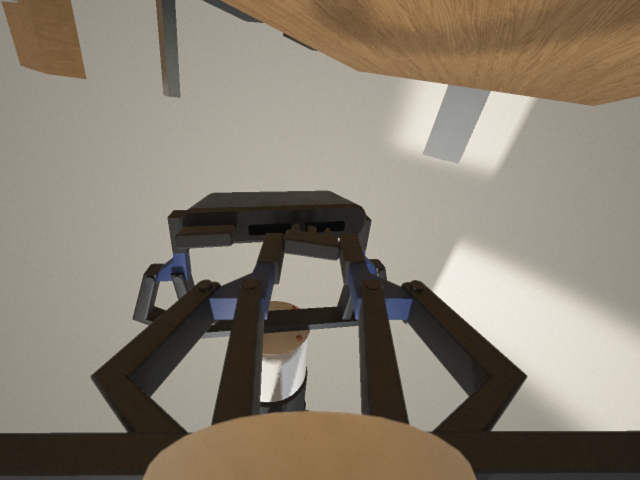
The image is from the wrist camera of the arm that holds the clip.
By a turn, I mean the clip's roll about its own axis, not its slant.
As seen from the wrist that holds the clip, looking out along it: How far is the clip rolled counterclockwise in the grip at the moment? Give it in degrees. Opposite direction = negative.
-9
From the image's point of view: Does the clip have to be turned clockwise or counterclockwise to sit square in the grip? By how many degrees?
Counterclockwise, 9 deg
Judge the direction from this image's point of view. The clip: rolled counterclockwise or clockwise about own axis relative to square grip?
Clockwise
